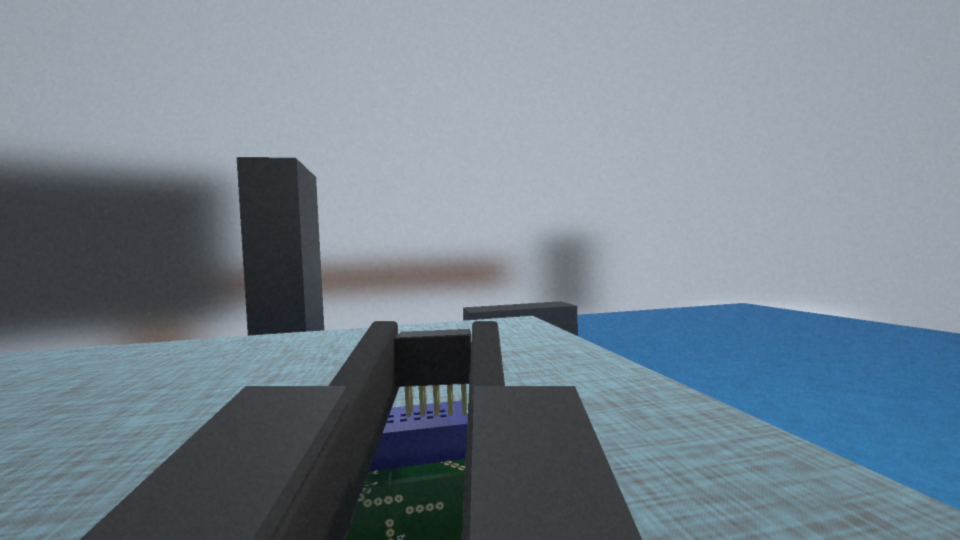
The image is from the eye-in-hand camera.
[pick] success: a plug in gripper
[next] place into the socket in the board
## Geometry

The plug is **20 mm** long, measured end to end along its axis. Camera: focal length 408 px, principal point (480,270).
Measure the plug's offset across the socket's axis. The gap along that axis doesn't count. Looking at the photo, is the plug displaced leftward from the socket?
No
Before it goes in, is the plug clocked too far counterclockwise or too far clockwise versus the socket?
clockwise
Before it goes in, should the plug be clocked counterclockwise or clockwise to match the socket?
counterclockwise
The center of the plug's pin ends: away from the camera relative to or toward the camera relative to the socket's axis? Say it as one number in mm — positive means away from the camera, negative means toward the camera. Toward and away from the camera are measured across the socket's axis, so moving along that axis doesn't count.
-7.8
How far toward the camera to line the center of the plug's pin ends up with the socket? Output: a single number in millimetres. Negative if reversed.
-7.8
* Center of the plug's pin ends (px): (437,412)
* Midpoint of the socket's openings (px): (416,416)
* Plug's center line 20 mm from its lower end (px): (433,334)
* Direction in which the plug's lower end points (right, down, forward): [0.05, 1.00, 0.04]
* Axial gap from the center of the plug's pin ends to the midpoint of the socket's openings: 3.5 mm
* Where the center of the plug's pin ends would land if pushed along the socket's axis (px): (438,426)
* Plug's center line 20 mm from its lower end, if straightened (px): (434,334)
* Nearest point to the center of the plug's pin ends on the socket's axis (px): (416,403)
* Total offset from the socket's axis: 9.5 mm
